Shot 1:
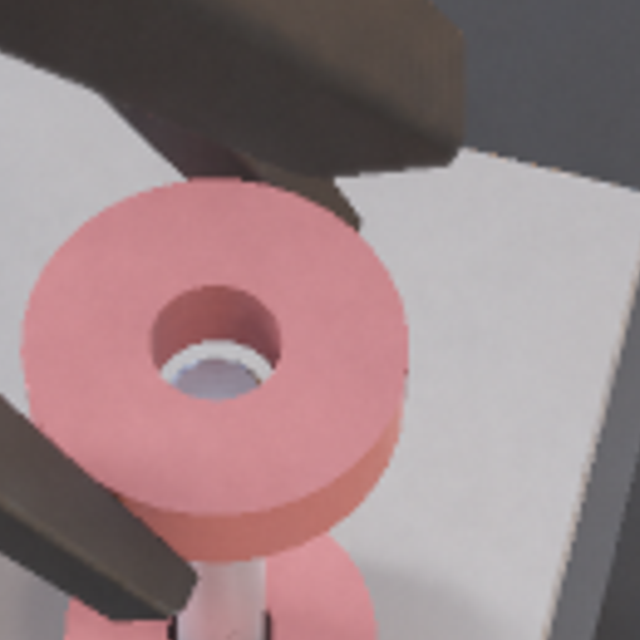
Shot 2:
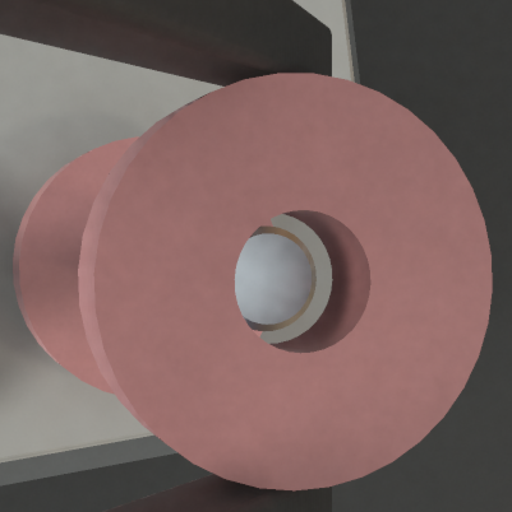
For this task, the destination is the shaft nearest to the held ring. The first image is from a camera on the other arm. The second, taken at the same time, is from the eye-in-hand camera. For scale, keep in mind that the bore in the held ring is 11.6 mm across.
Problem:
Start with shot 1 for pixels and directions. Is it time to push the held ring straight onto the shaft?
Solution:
Yes. It's lined up and straight, so slide it straight on.
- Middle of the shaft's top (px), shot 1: (216, 398)
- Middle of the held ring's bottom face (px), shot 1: (217, 396)
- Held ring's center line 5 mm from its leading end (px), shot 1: (216, 368)
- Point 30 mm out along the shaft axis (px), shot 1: (212, 209)
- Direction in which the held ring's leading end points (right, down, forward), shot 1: [-0.05, 0.38, 0.92]
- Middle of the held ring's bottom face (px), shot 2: (270, 278)
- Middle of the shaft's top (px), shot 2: (268, 278)
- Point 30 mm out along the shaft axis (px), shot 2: (404, 292)
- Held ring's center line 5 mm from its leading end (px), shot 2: (287, 279)
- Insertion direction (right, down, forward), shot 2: [-0.31, 0.00, 0.95]
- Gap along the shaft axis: 0.3 mm
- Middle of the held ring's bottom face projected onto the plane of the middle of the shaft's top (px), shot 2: (269, 278)
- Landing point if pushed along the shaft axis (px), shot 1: (217, 398)
